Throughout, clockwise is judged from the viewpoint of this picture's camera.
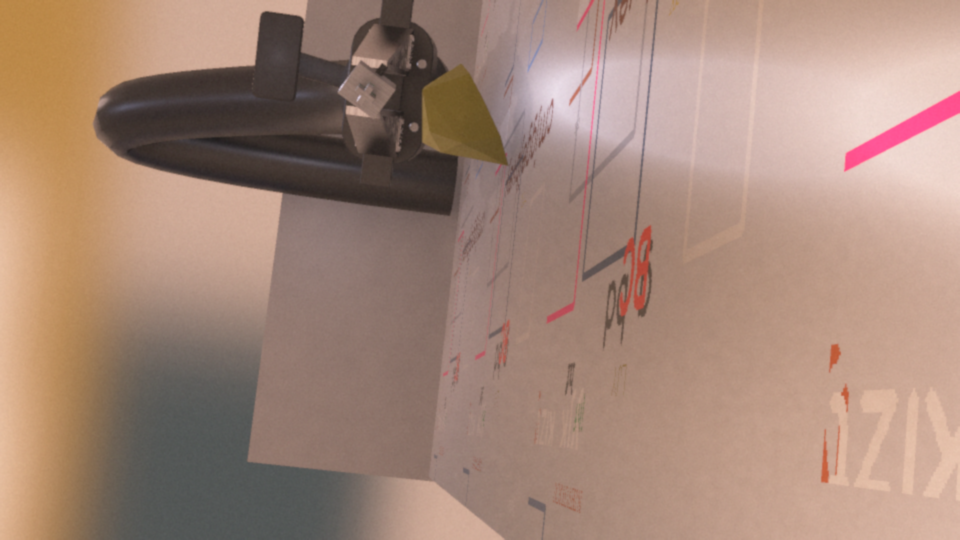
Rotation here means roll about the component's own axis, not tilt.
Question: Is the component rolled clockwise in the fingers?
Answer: yes
